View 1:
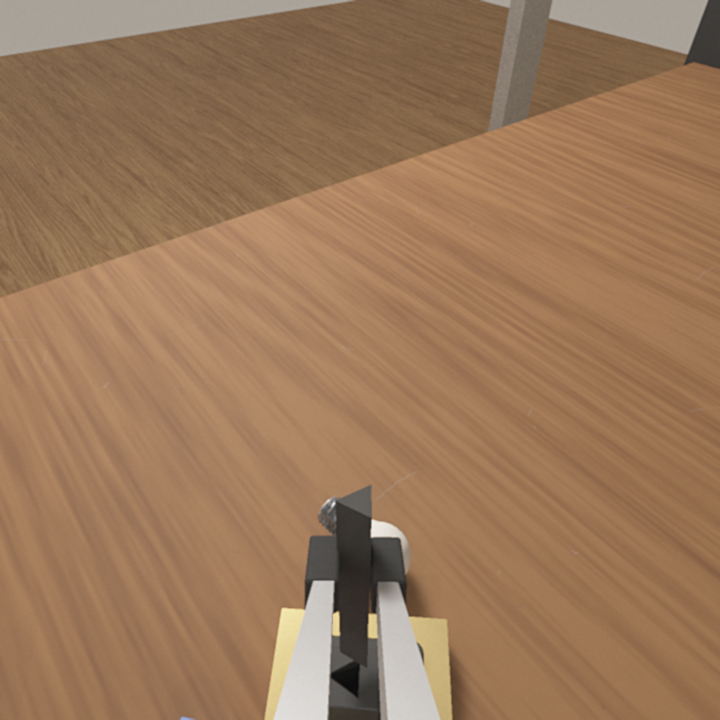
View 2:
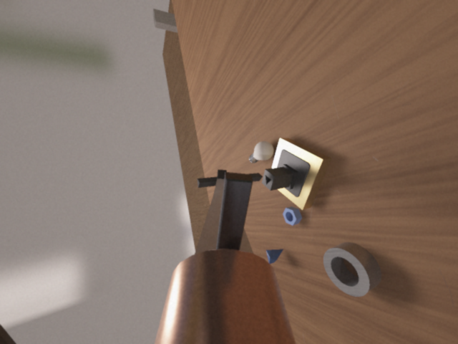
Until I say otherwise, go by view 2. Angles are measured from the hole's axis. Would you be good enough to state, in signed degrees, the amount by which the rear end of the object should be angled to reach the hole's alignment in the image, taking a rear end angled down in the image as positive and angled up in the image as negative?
+2°
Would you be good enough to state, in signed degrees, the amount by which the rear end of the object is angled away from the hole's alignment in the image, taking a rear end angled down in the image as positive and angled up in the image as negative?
-2°
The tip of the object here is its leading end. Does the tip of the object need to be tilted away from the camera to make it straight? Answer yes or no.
yes
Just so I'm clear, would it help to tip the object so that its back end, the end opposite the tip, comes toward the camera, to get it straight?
Yes
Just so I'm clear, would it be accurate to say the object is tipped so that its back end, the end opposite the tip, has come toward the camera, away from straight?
No
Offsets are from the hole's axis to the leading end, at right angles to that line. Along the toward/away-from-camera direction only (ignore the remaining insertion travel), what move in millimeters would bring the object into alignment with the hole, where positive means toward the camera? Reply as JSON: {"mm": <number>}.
{"mm": 2.2}
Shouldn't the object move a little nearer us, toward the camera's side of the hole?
Yes
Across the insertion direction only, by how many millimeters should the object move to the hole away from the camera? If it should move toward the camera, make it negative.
-2.2 mm
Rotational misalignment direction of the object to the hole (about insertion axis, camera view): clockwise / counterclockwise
counterclockwise
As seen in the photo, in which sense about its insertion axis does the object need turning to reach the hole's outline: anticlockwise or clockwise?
clockwise
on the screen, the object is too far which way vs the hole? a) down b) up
b
